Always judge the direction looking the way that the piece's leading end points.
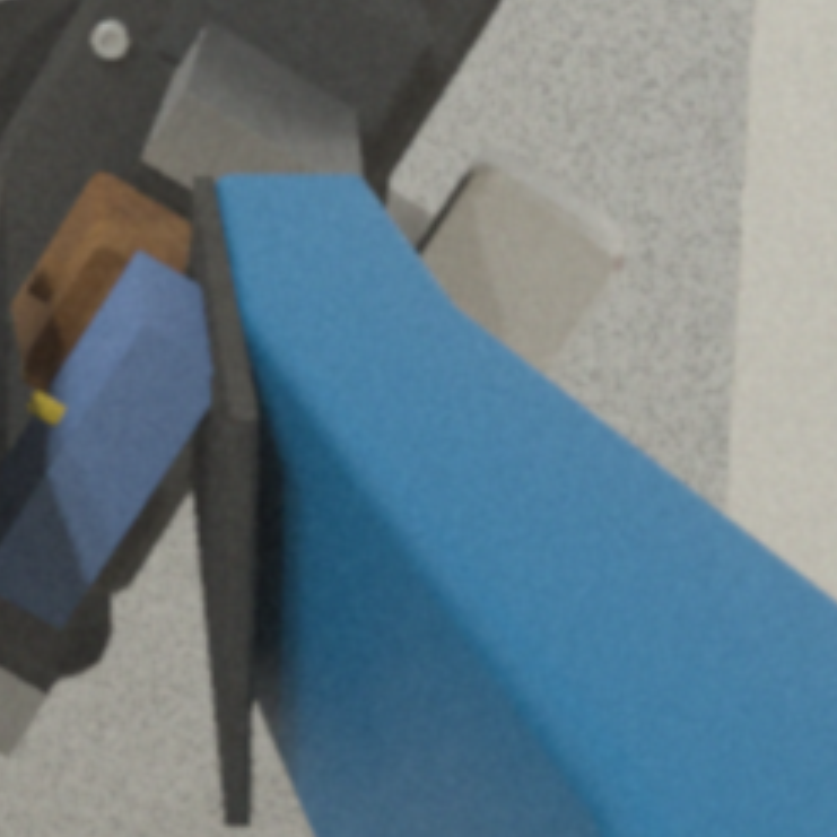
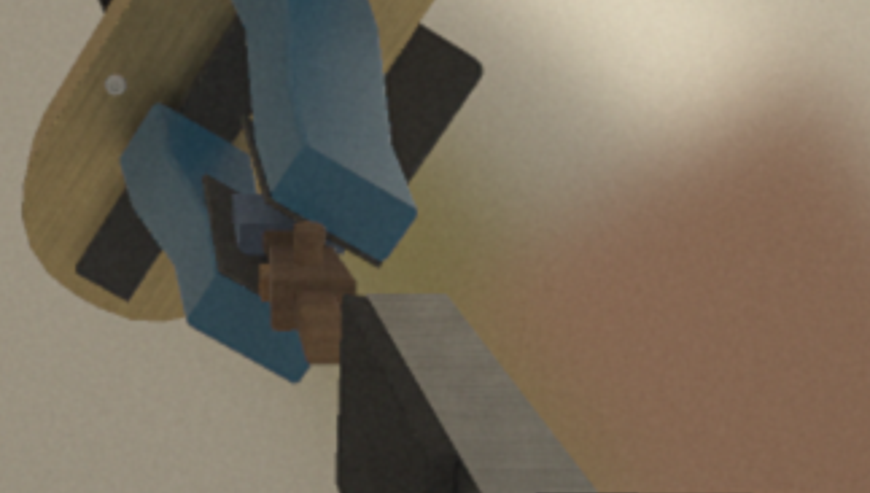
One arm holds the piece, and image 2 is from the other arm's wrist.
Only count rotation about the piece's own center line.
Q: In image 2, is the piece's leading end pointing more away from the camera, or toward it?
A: Toward

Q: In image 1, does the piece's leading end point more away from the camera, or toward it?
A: Away

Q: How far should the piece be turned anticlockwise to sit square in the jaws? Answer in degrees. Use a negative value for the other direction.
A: 32

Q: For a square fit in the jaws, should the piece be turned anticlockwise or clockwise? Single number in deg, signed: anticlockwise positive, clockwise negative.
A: 32
